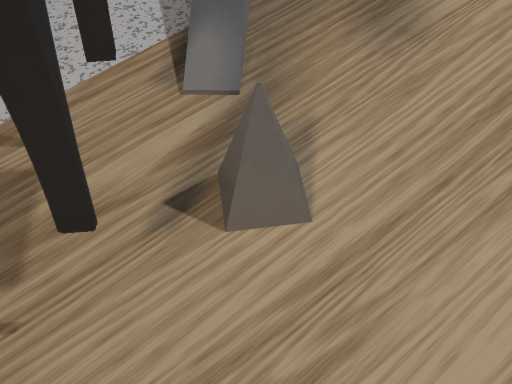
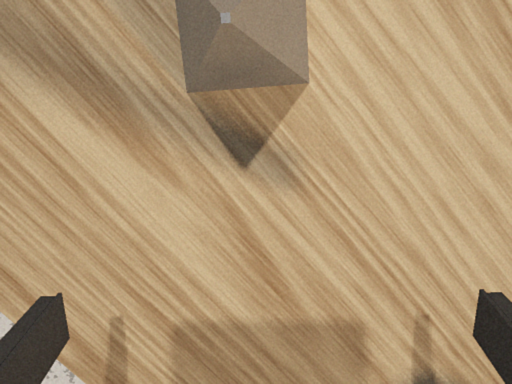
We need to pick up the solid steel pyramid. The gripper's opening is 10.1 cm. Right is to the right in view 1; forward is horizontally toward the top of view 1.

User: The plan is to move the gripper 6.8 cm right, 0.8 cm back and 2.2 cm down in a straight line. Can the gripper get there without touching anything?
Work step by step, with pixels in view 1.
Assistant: Path of the gripper's tip: [91, 133] to [261, 180]
Height above the table: 5.0 cm to 2.8 cm
Nothing is in the way.
Answer: Yes.
